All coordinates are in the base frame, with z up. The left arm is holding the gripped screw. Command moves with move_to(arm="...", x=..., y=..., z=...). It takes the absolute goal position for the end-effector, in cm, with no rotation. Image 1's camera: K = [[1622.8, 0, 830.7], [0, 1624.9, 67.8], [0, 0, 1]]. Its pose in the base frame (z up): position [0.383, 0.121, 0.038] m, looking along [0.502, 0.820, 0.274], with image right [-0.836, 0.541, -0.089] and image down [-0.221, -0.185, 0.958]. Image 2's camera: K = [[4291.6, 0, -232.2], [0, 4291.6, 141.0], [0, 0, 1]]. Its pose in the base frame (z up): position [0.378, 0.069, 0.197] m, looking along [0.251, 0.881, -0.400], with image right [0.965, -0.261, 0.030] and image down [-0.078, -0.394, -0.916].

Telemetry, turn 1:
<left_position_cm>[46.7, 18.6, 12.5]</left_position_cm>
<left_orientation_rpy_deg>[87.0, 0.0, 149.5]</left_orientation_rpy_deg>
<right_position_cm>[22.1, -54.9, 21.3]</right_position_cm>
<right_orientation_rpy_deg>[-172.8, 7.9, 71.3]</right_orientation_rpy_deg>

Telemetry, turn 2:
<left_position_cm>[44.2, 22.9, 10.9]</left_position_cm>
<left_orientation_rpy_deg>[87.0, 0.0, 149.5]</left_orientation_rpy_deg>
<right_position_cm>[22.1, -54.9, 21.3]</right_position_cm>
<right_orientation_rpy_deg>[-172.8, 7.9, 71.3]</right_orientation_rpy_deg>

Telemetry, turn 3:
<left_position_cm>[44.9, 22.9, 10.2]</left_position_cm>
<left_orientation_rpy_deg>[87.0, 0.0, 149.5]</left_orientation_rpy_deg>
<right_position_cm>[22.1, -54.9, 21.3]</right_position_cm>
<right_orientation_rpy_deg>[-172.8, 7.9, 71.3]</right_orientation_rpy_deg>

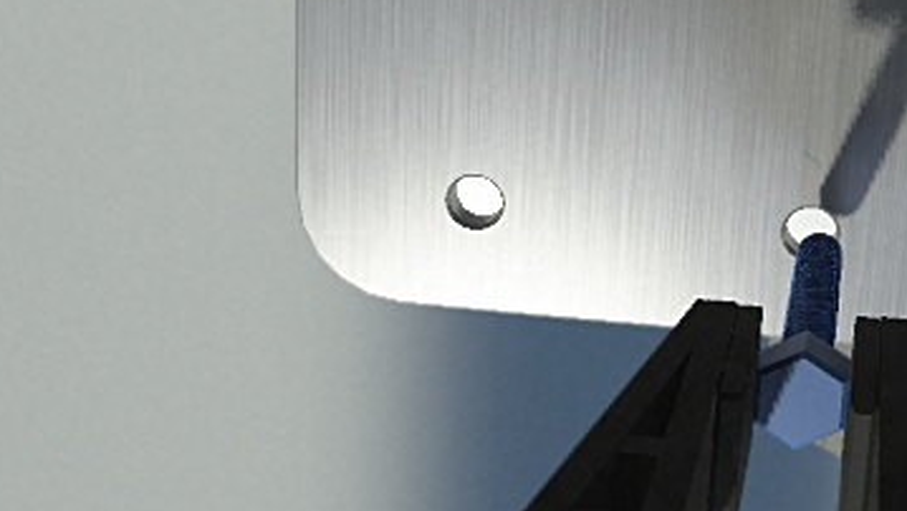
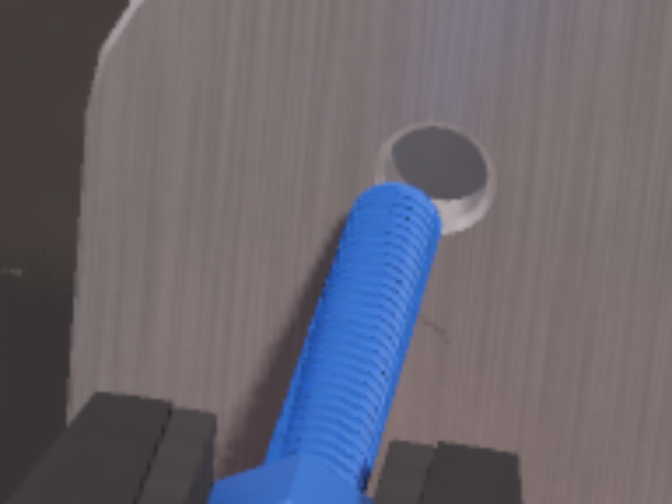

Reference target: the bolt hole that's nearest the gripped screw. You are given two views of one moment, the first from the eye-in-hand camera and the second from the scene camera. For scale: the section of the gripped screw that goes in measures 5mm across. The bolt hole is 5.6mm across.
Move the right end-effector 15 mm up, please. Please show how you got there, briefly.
Now at [22.1, -54.9, 21.3]
Move by [0.0, 0.0, 1.5]
x: 22.1 + 0.0 = 22.1
y: -54.9 + 0.0 = -54.9
z: 21.3 + 1.5 = 22.8
So: move_to(arm="right", x=22.1, y=-54.9, z=22.8)
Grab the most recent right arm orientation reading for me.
[-172.8, 7.9, 71.3]
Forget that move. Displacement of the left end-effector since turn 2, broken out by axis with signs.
[0.7, 0.0, -0.7]
